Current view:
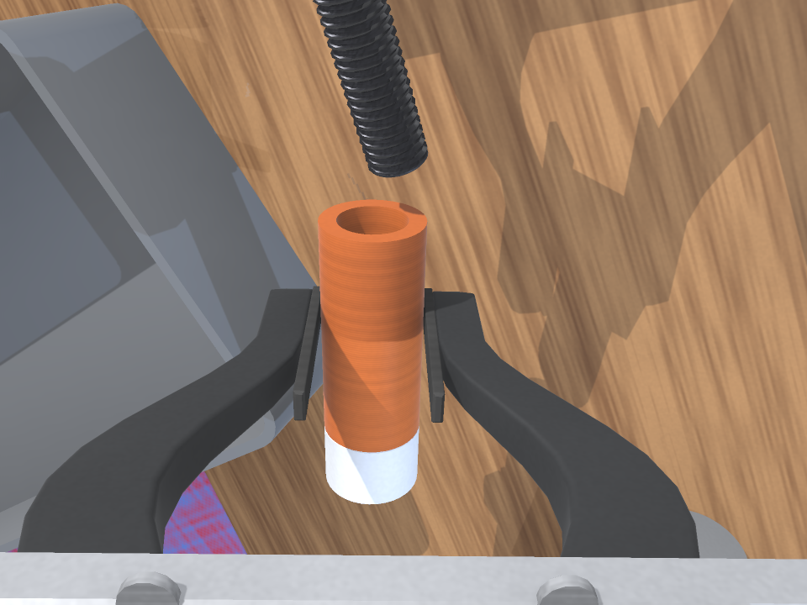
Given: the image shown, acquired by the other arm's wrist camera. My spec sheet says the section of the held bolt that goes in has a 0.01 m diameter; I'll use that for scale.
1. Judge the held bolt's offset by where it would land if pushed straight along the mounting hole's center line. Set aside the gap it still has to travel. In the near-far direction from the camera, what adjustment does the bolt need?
Move it nearer the camera.
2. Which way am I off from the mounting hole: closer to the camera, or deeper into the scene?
Deeper into the scene.
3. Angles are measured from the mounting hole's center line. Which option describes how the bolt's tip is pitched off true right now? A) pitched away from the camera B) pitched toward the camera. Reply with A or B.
A
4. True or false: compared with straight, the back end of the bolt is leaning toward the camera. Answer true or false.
true
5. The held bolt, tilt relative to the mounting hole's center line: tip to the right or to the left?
right
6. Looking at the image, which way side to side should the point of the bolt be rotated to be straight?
Left
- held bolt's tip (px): (398, 160)
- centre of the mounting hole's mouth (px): (372, 219)
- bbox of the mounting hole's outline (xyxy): [336, 206, 409, 234]
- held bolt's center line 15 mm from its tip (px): (373, 74)
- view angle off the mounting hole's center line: 67°
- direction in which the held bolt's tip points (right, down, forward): [0.25, 0.72, 0.65]
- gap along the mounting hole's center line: 9 mm
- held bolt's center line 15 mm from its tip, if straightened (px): (400, 63)
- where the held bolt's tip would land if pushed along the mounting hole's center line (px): (397, 211)
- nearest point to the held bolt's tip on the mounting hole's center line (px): (372, 168)
